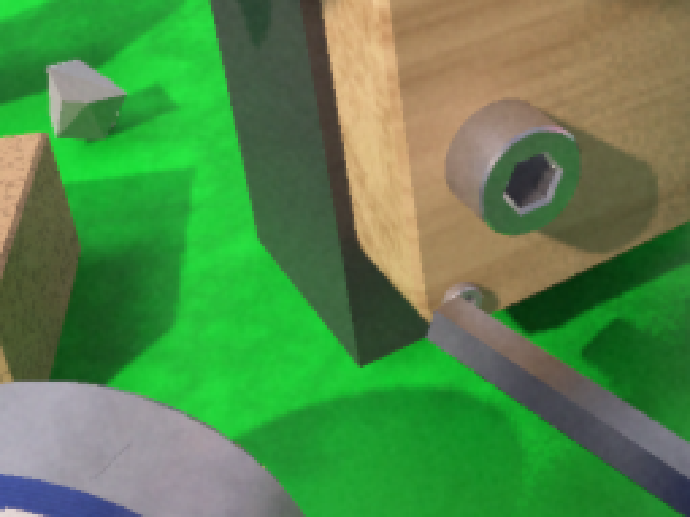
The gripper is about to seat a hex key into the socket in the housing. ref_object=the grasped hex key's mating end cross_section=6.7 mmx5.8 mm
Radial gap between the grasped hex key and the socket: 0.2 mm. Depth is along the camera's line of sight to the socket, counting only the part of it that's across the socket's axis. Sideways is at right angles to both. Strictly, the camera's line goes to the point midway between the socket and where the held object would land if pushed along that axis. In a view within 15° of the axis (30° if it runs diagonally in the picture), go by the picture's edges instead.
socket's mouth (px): (533, 183)
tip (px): (446, 320)
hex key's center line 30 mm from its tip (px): (646, 453)
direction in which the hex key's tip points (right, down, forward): [-0.73, -0.32, 0.60]
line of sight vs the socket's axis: 45°
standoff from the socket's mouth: 0.31 cm
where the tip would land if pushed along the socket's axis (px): (433, 306)
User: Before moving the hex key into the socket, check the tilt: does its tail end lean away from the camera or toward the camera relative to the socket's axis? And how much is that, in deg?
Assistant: away, 7°
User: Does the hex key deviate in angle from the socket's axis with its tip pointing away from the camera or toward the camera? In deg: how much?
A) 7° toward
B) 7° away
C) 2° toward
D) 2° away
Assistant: A
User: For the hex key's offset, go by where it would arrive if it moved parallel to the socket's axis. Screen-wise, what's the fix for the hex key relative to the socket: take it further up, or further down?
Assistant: Take it further up on the screen.
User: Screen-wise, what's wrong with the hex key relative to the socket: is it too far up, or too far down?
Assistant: It's too far down on the screen.
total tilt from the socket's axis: 12°
